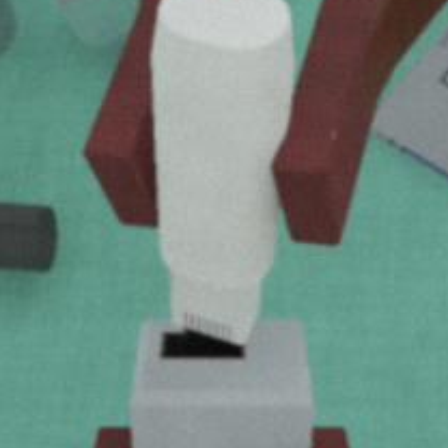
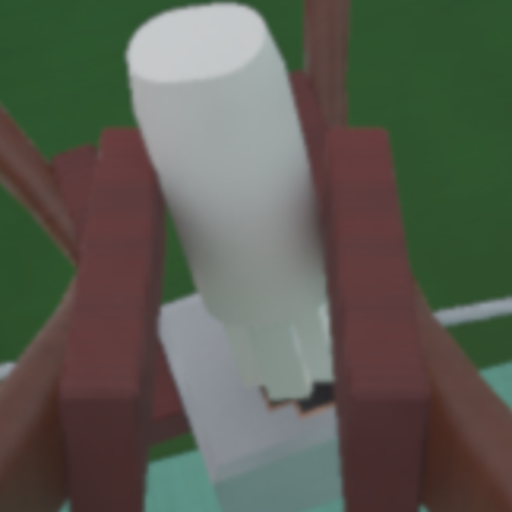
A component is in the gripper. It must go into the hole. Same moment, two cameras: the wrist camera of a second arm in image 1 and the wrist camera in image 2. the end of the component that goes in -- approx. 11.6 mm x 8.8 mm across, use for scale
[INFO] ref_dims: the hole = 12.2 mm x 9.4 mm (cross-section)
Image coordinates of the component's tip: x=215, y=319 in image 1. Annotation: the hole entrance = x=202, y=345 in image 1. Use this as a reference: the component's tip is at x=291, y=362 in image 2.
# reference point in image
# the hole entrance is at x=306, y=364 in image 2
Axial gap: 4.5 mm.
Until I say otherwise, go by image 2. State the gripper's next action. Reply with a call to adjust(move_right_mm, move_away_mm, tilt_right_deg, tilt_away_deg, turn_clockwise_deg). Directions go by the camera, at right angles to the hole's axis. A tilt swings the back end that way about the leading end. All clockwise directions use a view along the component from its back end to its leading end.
adjust(1.8, 0.9, 8, -21, -20)
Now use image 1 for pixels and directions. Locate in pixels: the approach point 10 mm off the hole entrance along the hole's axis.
x=202, y=287
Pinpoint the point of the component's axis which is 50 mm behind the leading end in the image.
x=223, y=34
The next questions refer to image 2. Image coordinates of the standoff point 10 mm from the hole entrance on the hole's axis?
x=304, y=341
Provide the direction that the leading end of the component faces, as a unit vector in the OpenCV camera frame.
[0.22, 0.73, 0.65]
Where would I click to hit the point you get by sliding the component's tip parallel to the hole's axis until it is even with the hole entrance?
x=292, y=372
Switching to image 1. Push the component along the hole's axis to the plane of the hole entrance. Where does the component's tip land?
x=215, y=344
